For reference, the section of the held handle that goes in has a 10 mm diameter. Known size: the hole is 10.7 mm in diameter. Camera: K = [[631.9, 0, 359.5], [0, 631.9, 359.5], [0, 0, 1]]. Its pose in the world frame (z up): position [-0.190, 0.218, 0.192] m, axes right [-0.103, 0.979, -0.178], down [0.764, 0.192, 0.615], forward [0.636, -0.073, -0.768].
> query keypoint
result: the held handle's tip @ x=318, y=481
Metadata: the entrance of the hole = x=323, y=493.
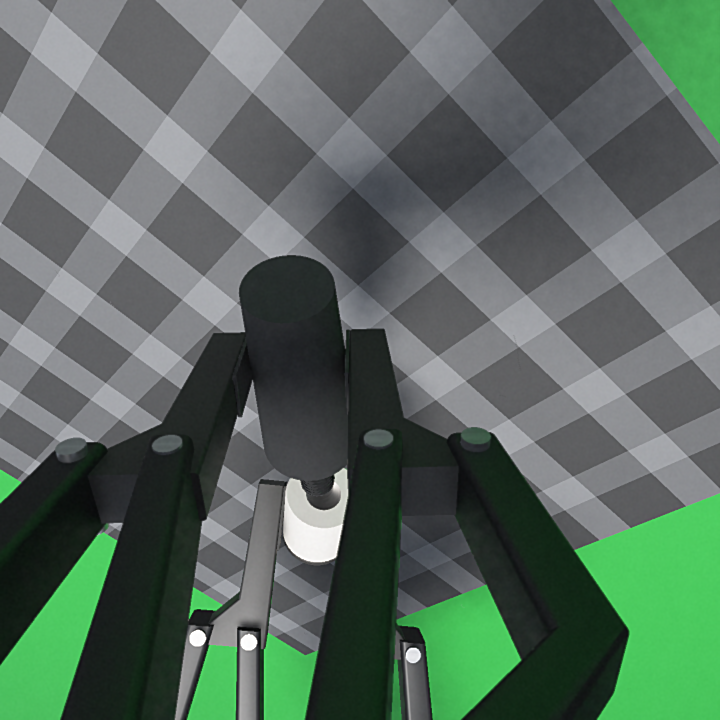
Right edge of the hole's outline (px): x=341, y=496
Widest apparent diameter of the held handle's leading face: 33 px
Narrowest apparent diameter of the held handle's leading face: 30 px
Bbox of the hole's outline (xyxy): [305, 478, 341, 510]
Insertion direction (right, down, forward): [-0.13, 0.63, 0.77]
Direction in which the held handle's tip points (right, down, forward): [0.02, 0.63, 0.78]
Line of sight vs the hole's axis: 27°
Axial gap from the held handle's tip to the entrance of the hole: 9.4 mm
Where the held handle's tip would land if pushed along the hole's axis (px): x=315, y=496
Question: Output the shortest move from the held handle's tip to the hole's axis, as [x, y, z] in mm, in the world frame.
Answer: [-0.1, 2.1, -1.5]
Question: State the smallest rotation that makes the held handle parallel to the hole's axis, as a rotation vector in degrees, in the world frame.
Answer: [-2, -2, -8]
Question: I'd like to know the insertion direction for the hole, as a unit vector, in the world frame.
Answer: [0.98, -0.06, -0.18]
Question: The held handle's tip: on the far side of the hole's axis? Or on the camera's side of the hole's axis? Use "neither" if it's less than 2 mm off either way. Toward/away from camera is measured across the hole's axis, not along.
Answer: neither
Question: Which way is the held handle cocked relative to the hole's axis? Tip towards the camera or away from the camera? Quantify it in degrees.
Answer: Away, 1°
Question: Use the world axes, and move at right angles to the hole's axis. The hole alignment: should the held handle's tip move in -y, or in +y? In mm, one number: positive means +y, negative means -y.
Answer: 2.1
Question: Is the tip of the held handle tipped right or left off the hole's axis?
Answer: Right
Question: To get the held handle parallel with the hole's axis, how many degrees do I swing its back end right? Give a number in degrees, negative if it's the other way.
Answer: 9
